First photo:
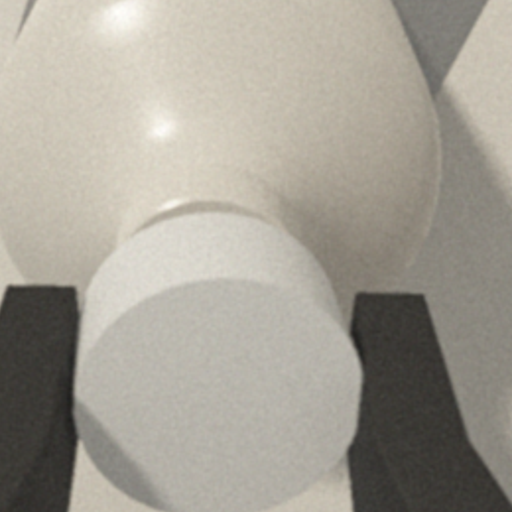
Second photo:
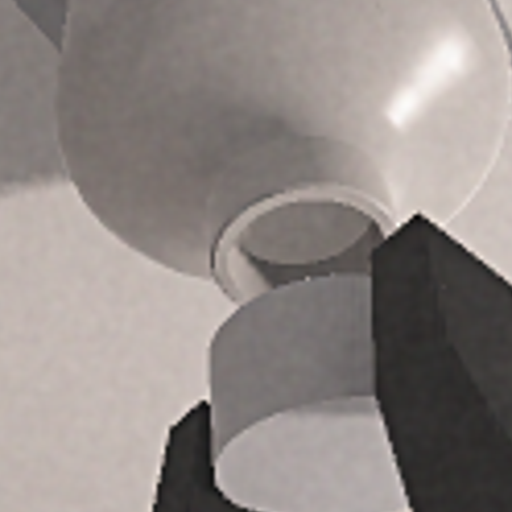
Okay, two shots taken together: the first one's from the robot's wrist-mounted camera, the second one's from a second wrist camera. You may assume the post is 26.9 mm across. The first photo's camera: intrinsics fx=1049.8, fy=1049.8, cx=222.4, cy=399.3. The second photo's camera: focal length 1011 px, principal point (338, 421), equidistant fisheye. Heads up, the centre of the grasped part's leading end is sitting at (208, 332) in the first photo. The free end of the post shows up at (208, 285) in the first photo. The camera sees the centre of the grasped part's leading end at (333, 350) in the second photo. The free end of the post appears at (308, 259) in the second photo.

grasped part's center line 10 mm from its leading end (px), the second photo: (341, 417)
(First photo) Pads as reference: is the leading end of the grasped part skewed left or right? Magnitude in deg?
5.2° left
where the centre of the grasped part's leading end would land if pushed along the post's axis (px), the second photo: (319, 266)
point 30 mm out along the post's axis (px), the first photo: (204, 418)
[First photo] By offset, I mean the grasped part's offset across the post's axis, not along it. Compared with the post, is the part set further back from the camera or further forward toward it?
Further forward
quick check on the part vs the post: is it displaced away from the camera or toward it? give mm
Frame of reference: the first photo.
toward the camera, 2 mm
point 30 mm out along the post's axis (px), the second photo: (335, 436)
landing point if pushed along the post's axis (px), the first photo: (210, 270)
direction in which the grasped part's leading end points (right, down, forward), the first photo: [-0.09, -0.55, 0.83]
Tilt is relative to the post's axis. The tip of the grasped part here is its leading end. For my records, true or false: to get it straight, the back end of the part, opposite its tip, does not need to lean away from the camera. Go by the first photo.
False
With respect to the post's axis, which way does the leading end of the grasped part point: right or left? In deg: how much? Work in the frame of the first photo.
5.2° left
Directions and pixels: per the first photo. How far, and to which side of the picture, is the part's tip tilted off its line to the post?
5.2° to the left
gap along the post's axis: 15 mm
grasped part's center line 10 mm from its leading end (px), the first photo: (215, 374)
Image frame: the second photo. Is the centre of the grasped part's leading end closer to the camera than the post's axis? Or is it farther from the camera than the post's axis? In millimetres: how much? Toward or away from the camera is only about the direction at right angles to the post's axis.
2 mm farther
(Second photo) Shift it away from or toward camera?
Toward
